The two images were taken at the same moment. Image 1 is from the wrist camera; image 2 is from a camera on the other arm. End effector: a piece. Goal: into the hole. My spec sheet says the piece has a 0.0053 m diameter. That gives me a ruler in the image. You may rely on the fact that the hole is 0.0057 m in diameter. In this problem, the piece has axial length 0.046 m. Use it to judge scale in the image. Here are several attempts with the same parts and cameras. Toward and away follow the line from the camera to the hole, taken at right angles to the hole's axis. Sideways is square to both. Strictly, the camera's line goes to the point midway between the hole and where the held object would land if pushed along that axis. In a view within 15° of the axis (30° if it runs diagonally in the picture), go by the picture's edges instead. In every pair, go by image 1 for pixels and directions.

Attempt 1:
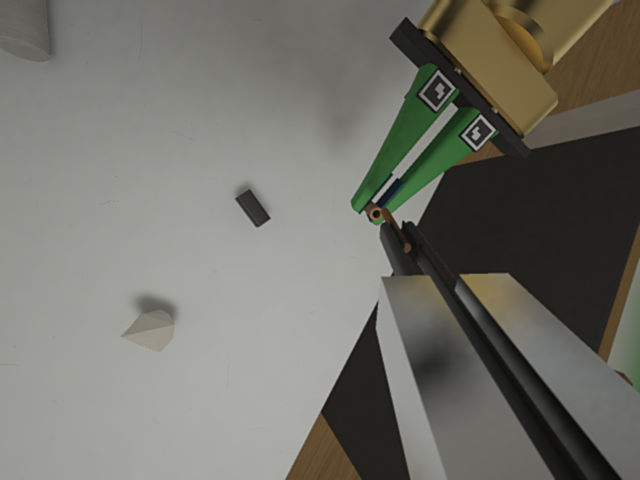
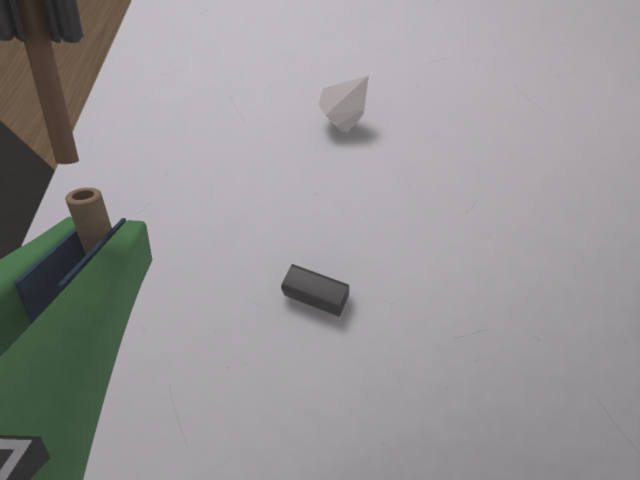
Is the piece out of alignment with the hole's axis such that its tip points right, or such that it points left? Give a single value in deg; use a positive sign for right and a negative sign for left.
5

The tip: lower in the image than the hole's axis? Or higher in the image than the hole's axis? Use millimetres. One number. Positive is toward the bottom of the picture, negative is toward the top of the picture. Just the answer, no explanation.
-5.3

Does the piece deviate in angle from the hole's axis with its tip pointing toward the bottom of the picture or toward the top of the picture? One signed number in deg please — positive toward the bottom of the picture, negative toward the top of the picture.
-7

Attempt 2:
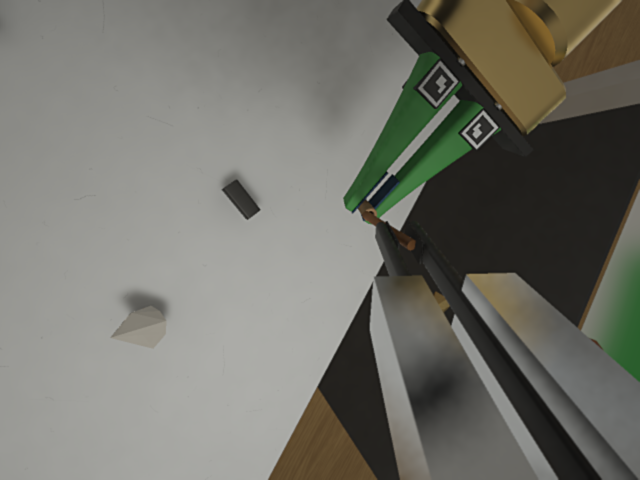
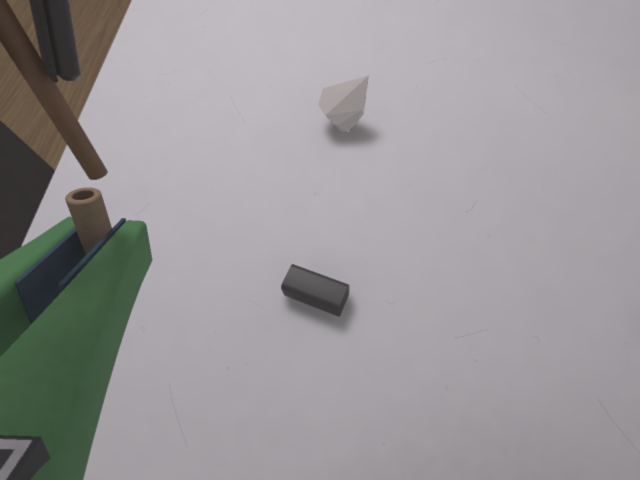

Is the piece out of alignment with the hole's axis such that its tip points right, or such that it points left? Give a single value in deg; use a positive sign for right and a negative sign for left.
-13

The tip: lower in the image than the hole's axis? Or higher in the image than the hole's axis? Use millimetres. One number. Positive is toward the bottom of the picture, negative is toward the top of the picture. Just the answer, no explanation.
-3.1

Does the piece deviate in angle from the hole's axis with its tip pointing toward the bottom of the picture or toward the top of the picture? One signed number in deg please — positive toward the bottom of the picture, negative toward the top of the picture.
2

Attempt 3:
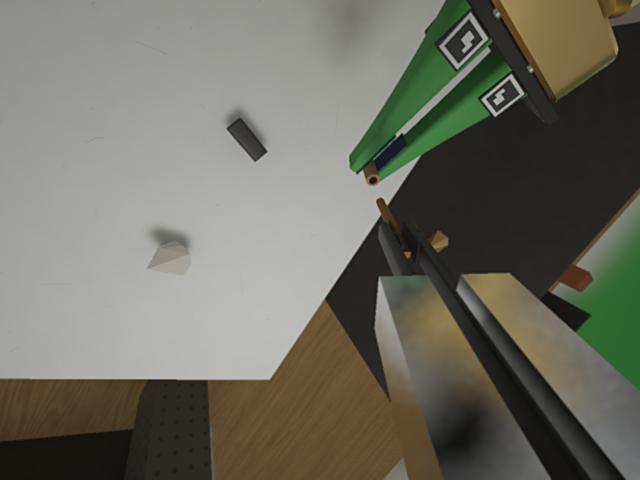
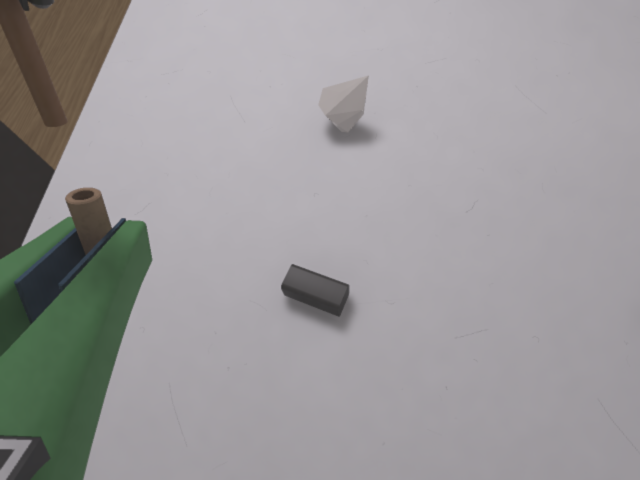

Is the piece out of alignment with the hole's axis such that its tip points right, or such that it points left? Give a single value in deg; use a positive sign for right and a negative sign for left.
-4

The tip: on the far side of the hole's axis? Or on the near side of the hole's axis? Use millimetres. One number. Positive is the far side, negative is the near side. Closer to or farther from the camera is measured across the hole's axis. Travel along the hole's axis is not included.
1.3

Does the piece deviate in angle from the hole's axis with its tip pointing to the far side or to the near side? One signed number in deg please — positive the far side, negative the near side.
1

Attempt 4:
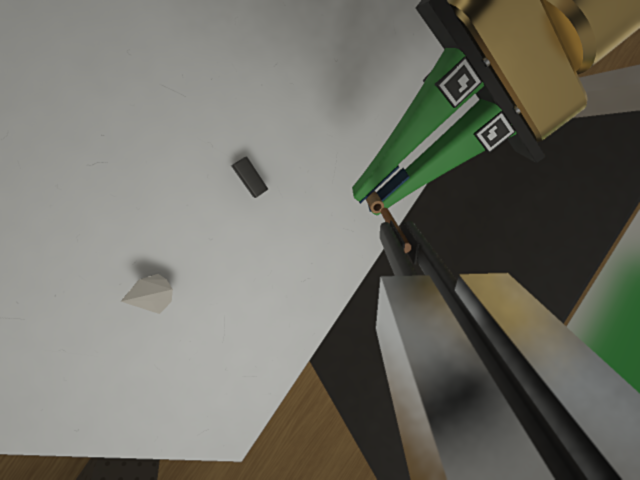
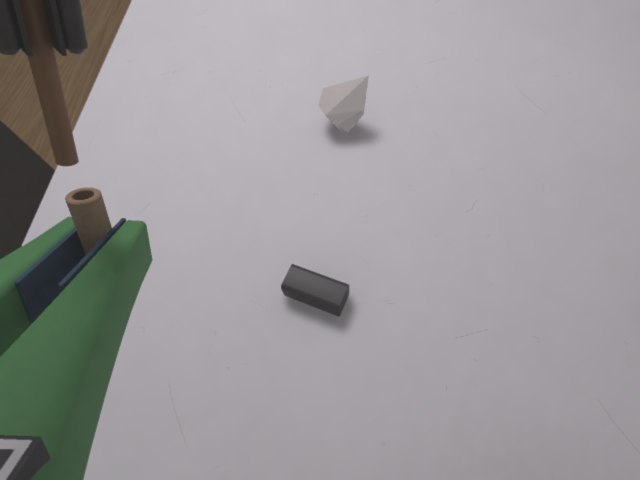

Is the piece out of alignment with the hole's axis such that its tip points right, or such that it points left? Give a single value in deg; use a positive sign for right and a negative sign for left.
1

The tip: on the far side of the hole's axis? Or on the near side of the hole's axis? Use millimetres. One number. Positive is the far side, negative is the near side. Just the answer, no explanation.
-1.6

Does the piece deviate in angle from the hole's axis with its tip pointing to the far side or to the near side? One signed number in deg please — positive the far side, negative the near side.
6
